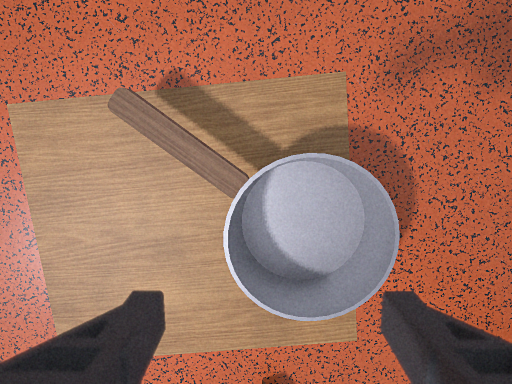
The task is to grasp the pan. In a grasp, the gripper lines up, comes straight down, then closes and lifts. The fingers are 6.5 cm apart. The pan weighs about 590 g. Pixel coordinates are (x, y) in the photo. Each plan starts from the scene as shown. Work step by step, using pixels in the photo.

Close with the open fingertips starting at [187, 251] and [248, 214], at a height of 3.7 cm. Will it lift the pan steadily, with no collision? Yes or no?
Way in: clear.
The fingers overlap it by 2.4 cm from their tips.
Width at the pads: 1.5 cm
Once gripped, the pads press on it about 30° from head-on.
Weight: about 590 g
Center of mass: [298, 222], 6.3 cm horizontally from the middle of where it's gripped
That's more twist than the pads can resist.
Answer: No

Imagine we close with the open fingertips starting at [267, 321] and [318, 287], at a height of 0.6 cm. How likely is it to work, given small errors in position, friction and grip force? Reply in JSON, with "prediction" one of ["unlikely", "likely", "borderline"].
Way in: a finger hits the pan at [331, 317].
Answer: {"prediction": "unlikely"}
